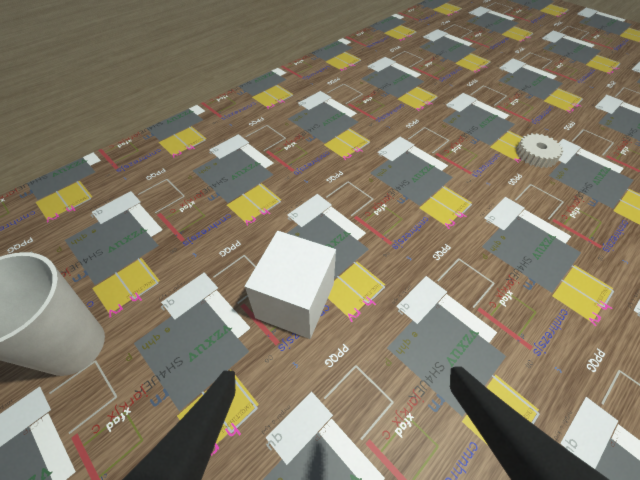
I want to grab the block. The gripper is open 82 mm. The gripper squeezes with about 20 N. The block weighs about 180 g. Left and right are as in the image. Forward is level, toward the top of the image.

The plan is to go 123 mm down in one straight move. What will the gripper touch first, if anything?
Nothing
